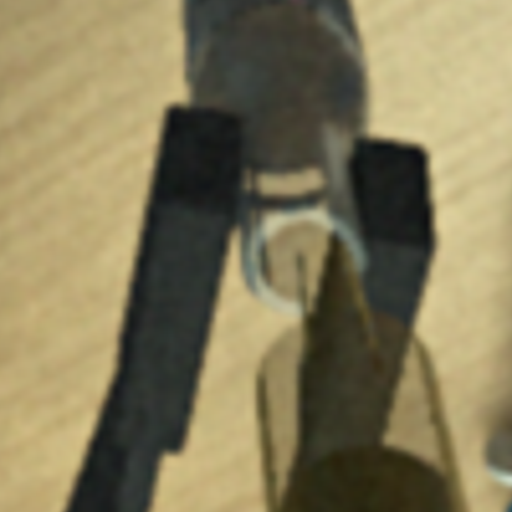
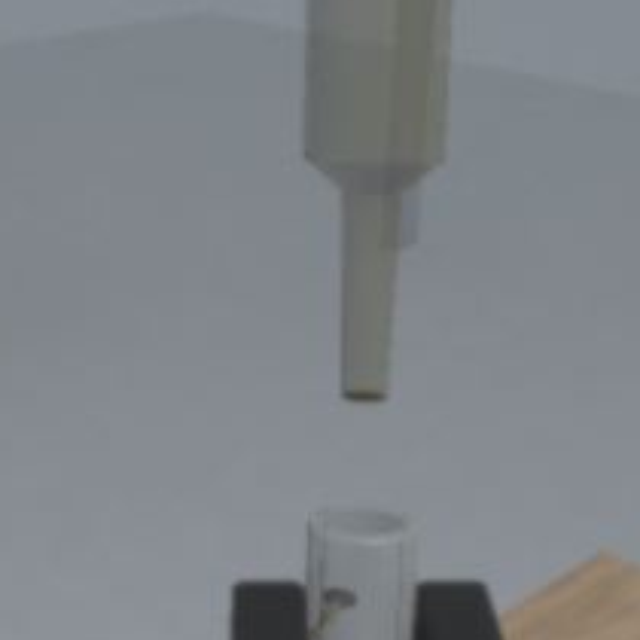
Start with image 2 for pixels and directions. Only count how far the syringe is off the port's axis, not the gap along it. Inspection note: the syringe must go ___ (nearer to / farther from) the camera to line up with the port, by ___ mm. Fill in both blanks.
Nearer to, 4.7 mm

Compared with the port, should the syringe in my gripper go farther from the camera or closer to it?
It should go closer to the camera.

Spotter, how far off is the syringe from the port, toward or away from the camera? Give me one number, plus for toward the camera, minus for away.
-4.7 mm
